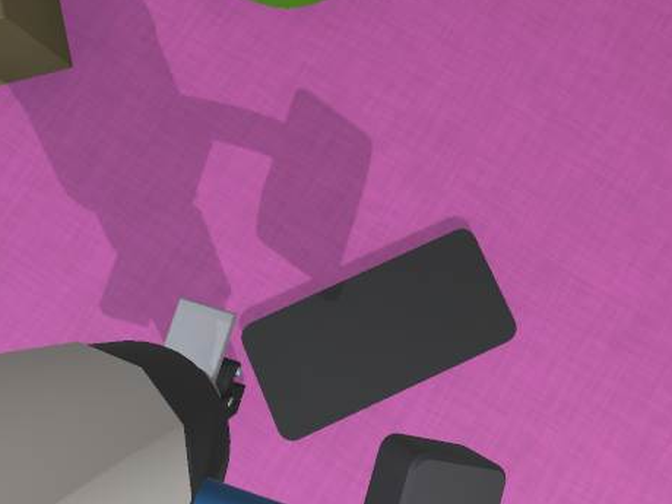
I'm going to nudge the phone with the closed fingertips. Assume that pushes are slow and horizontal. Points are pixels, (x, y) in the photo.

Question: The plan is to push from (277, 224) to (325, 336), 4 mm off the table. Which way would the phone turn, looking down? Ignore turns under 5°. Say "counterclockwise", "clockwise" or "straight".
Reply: counterclockwise
